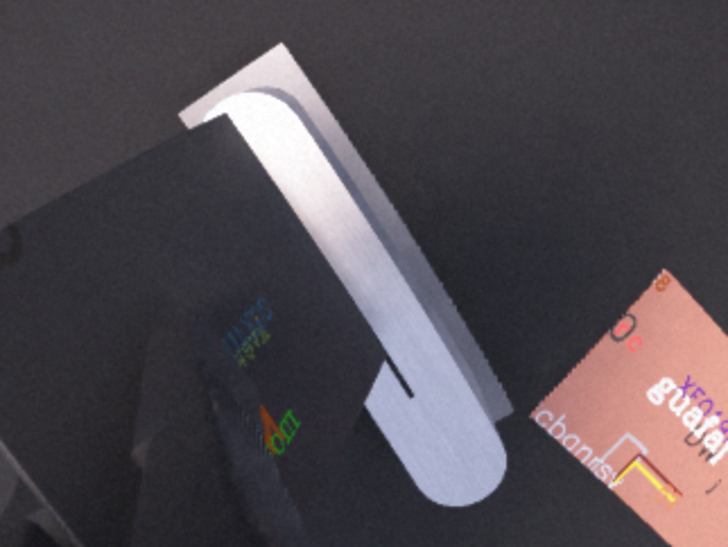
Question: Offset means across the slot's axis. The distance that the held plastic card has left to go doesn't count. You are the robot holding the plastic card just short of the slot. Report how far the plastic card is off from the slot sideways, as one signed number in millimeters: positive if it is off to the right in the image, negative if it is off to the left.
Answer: -7 mm

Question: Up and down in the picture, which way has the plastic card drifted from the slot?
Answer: Up

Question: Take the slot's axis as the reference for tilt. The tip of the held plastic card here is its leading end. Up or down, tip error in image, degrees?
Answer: Up 7°

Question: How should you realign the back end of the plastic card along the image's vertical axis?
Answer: Tilt it up

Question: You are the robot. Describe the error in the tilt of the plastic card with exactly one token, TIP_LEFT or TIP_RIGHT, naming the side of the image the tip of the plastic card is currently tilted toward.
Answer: TIP_RIGHT

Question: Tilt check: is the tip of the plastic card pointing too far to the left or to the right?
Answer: right
